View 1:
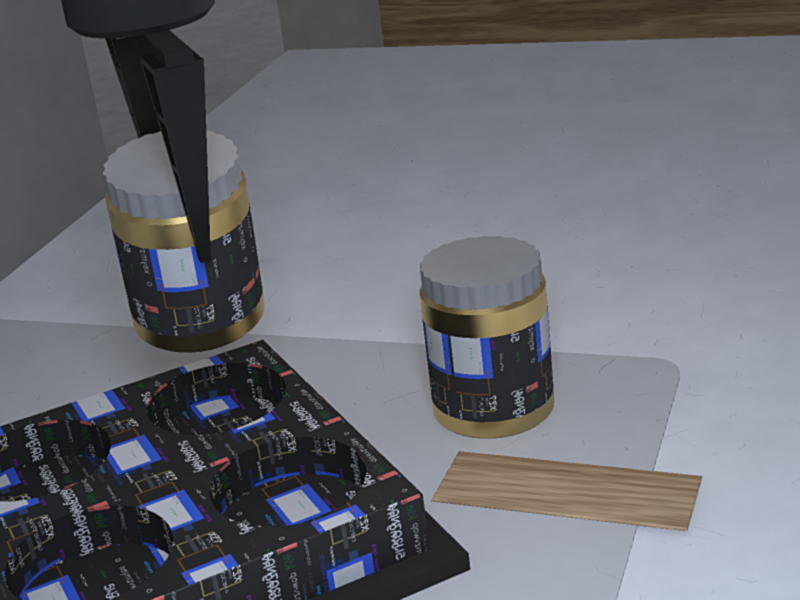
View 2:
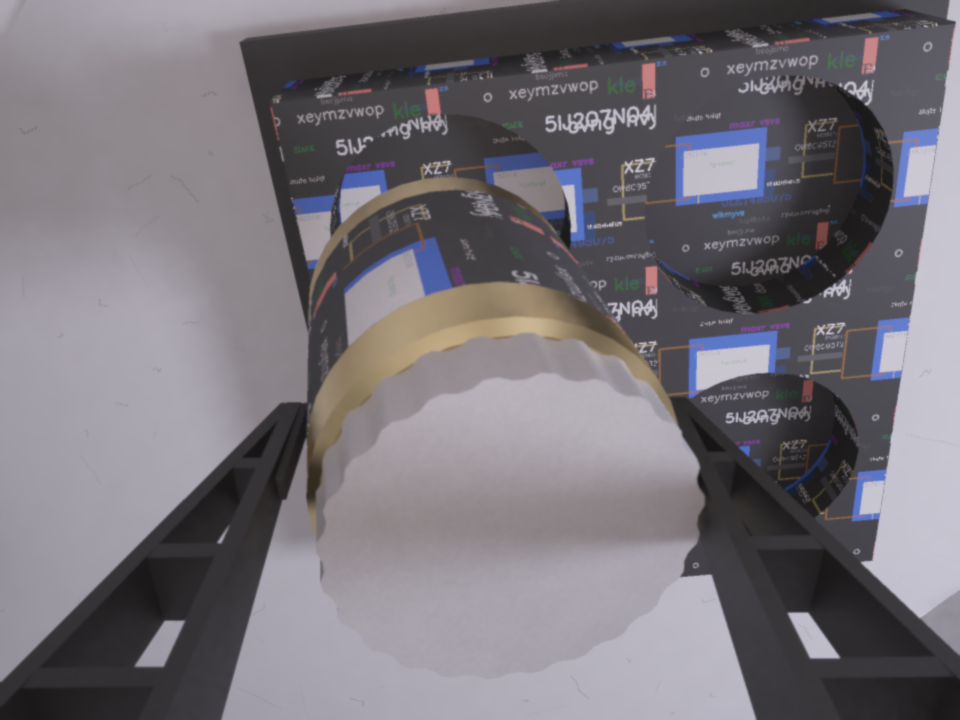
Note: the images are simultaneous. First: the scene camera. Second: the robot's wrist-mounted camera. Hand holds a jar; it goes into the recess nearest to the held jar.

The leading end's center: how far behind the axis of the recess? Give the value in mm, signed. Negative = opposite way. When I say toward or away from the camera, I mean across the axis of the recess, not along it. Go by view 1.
0.6
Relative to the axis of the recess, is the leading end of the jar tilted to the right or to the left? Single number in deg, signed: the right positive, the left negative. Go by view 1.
0
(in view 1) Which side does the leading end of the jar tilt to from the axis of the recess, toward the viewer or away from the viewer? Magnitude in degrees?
10° away
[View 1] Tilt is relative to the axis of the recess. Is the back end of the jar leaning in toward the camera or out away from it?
toward
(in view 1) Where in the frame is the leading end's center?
(199, 315)
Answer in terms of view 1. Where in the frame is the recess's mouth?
(216, 397)
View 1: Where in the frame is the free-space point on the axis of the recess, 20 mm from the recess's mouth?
(209, 362)
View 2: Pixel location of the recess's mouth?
(450, 236)
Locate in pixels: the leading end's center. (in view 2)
(443, 303)
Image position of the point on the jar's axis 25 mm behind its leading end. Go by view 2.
(458, 353)
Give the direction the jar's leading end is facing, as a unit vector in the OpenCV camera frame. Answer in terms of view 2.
[-0.17, -0.49, 0.86]
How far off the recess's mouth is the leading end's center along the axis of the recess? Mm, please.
45.5 mm
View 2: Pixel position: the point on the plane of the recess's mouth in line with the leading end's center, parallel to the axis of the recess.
(448, 236)
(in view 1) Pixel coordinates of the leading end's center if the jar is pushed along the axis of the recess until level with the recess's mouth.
(216, 396)
